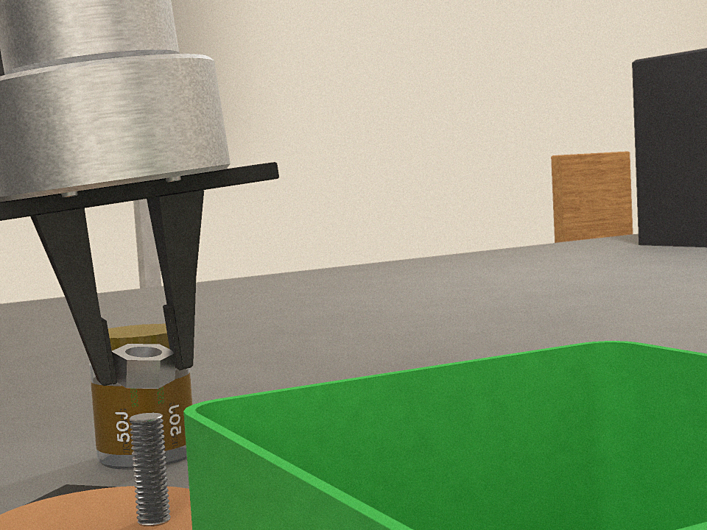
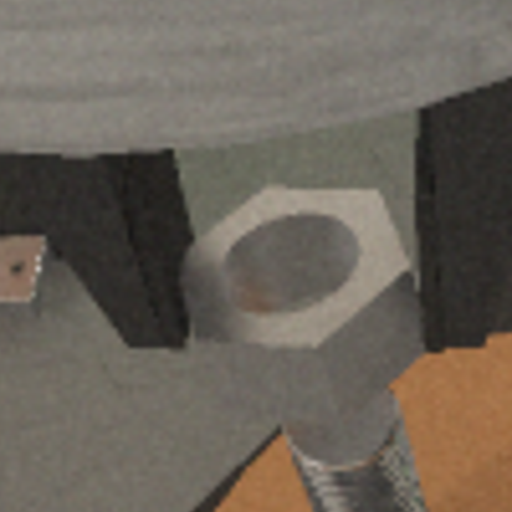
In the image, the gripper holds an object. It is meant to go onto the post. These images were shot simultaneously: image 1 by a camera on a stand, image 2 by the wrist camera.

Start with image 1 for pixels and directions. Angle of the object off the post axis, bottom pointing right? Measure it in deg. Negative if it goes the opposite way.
-6.0

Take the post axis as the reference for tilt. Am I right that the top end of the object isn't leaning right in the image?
No

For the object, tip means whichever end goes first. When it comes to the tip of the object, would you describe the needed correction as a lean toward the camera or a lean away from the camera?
Toward

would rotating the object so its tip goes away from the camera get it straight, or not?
no
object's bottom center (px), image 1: (142, 379)
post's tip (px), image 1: (145, 416)
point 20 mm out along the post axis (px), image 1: (141, 360)
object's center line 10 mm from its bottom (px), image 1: (143, 352)
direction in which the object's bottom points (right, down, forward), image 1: [-0.07, 0.98, 0.21]
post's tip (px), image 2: (340, 417)
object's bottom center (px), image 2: (317, 343)
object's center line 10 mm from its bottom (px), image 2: (289, 264)
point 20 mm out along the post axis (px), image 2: (301, 297)
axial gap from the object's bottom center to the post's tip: 13 mm
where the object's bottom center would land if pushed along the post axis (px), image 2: (341, 417)
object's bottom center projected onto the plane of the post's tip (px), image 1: (145, 416)

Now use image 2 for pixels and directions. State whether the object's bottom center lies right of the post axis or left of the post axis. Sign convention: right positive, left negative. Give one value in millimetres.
0

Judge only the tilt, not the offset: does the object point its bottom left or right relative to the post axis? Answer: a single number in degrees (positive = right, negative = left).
1.2
